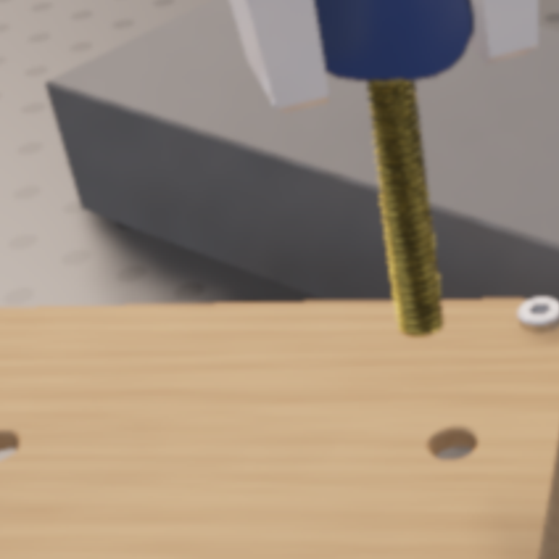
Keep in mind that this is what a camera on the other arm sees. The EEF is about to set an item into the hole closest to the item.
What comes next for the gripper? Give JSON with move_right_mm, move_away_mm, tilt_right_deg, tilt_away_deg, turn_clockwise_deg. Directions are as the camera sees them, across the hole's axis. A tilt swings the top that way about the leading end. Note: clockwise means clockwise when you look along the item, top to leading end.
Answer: {"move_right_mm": 1.6, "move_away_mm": -3.2, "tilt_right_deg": -2, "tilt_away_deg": -5, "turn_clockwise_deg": 0}
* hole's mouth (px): (453, 442)
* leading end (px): (421, 326)
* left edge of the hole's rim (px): (429, 447)
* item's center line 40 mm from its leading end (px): (383, 27)
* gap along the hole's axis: 17 mm
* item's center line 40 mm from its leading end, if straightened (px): (373, 39)
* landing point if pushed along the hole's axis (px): (438, 430)
